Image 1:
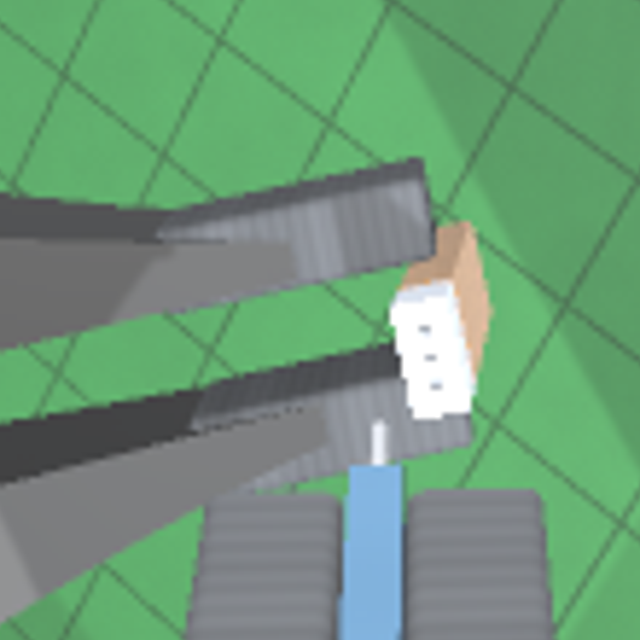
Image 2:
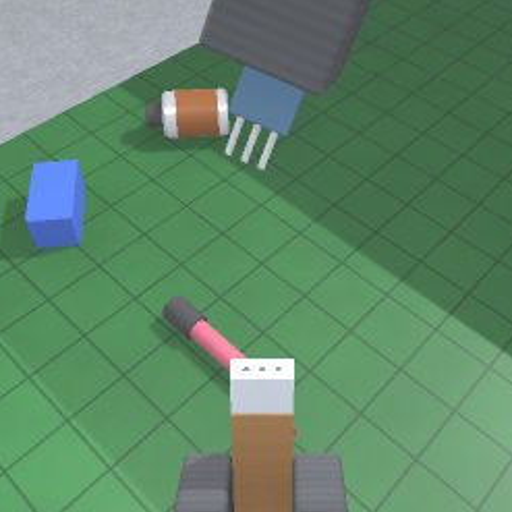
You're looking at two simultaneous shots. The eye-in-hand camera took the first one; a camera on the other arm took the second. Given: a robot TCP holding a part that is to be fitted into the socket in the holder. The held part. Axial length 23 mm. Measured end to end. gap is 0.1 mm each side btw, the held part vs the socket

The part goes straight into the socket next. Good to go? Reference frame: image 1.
No. Tilt the part's tail end 11° to the left and 18° toward the viewer, pivoting on its leading end. Twist it 11° anticlockwise, as seen from its tail end. Move the part 1.1 mm to the right and 2.0 mm away from the viewer. Then push it straight in.
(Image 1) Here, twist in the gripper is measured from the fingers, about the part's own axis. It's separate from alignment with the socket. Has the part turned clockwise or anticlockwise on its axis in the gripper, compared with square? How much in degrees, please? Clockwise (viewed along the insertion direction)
2° anticlockwise
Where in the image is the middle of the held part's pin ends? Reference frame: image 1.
[381, 458]
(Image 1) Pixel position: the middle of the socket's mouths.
[430, 358]
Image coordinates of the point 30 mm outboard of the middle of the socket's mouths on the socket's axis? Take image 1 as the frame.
[394, 466]
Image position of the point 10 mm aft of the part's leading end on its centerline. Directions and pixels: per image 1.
[377, 558]
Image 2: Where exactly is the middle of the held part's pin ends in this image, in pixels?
[244, 160]
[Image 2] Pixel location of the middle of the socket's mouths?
[262, 368]
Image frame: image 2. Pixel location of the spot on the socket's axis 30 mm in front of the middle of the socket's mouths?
[260, 195]
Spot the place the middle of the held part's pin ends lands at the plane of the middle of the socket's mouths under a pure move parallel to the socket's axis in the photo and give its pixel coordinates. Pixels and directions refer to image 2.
[247, 368]
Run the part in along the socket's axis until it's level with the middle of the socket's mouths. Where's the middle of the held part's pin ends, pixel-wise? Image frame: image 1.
[425, 332]
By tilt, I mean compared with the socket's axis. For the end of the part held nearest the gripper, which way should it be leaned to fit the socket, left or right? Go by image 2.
left
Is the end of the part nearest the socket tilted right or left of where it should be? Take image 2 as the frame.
left
